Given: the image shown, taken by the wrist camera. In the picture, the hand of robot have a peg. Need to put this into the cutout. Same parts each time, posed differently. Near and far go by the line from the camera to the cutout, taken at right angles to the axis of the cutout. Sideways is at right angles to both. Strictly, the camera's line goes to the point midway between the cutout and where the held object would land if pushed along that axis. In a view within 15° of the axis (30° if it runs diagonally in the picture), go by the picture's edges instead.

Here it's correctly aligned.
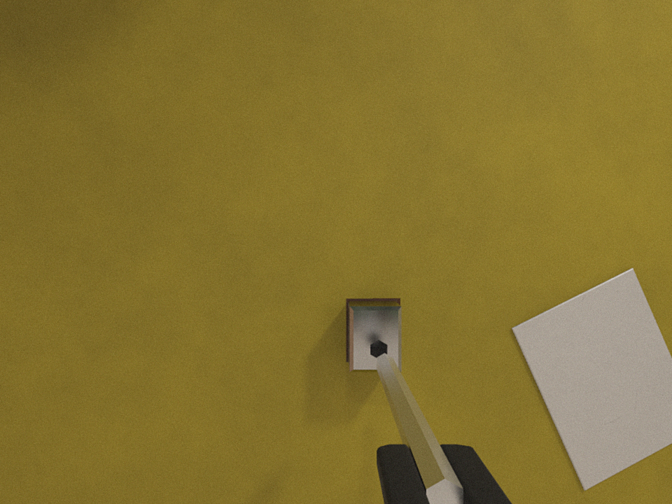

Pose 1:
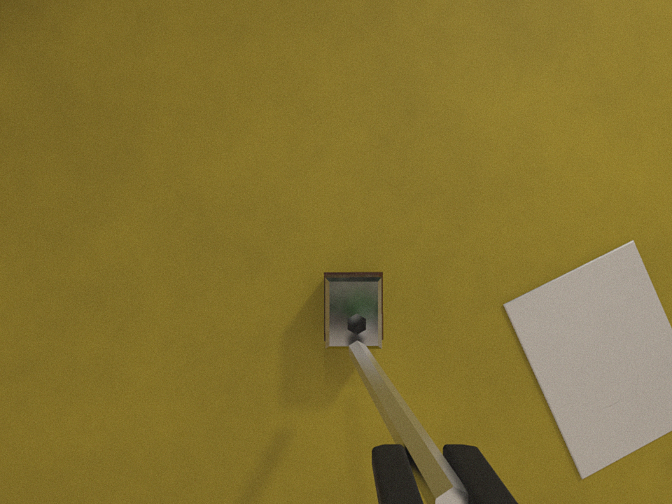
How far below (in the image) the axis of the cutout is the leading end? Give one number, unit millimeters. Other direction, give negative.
8.1
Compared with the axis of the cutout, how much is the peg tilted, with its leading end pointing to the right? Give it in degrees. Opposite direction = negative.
-9
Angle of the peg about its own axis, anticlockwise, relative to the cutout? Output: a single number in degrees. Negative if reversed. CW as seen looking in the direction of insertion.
0
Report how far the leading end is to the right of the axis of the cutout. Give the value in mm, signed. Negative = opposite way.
-0.3

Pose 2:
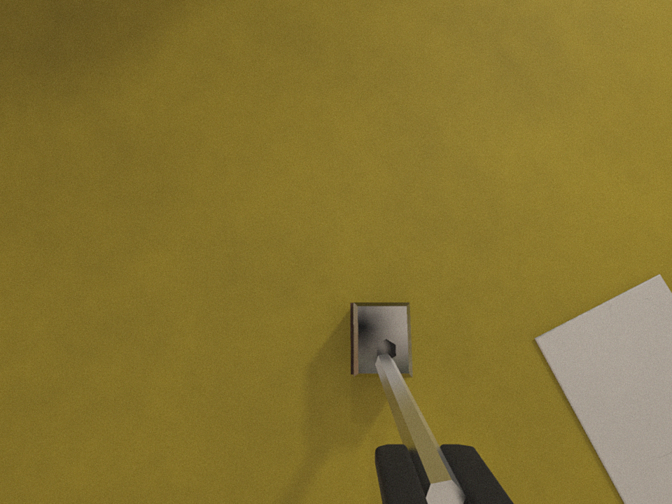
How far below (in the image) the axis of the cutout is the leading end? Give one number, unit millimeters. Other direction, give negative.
4.3
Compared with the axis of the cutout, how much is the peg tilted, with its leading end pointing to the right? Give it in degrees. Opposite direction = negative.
-2
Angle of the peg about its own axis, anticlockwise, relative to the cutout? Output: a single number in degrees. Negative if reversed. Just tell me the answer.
-19
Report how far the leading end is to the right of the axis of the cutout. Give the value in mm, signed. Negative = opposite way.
-1.0

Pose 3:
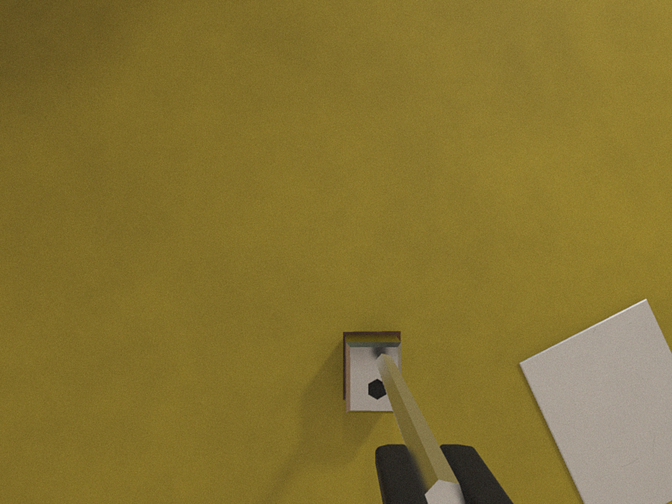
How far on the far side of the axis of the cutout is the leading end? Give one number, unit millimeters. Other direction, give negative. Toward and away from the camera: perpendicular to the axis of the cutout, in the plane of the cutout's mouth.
-11.2
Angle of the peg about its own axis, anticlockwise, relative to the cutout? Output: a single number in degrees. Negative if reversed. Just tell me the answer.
18
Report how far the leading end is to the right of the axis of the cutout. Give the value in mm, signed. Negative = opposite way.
6.1

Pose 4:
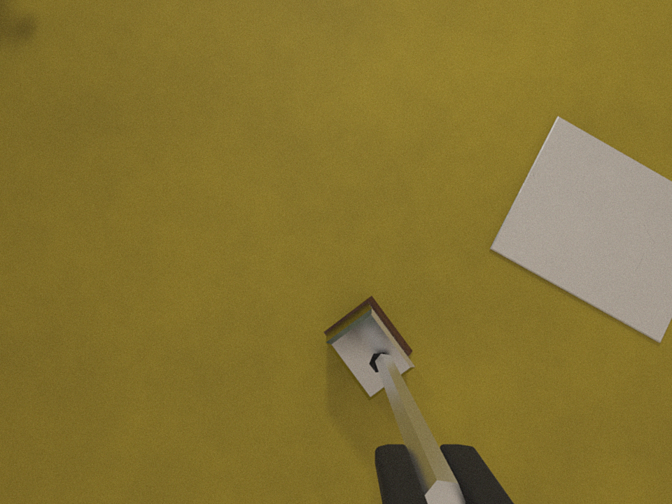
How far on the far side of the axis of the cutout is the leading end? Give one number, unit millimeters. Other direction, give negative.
-0.2
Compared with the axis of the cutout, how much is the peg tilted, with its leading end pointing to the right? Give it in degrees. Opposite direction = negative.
0
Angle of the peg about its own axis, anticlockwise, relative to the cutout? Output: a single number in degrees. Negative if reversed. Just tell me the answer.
-15
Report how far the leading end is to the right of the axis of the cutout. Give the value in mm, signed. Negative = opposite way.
1.6

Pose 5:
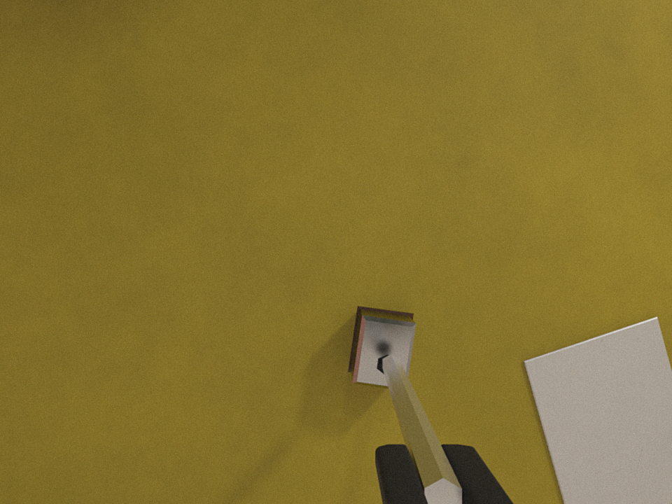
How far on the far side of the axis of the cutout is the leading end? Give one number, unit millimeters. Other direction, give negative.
-3.1
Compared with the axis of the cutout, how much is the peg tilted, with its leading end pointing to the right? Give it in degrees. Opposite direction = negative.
2
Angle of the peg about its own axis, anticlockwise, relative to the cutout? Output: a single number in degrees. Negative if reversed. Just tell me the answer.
8
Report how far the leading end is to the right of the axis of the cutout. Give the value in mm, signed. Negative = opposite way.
1.8

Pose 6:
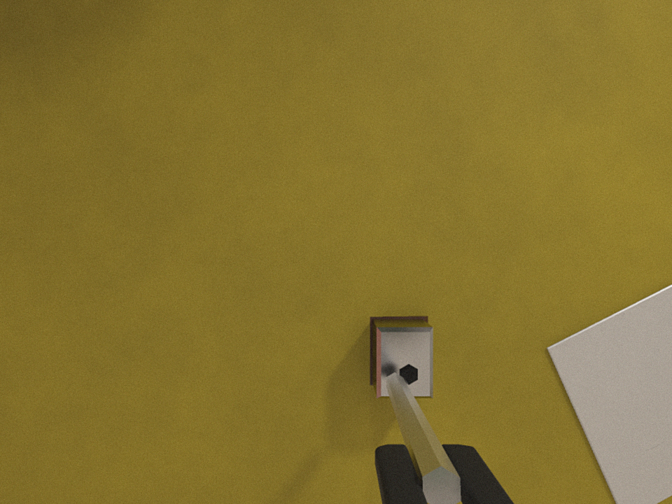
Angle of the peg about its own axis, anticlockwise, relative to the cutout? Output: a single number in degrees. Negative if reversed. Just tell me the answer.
0
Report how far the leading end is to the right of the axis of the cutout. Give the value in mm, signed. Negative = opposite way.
-6.1

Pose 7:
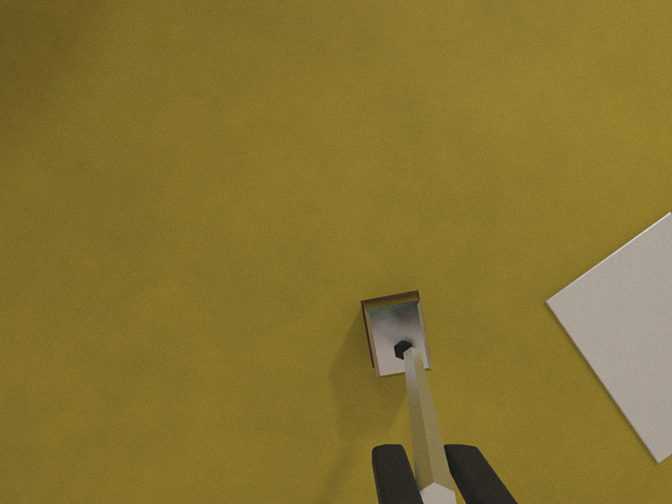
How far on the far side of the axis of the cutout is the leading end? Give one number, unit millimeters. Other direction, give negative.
1.3
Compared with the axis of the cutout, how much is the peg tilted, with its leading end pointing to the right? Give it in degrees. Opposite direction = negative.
6
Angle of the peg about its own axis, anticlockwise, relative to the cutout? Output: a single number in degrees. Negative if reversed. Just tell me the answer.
-1
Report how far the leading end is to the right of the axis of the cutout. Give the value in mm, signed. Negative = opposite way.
1.9
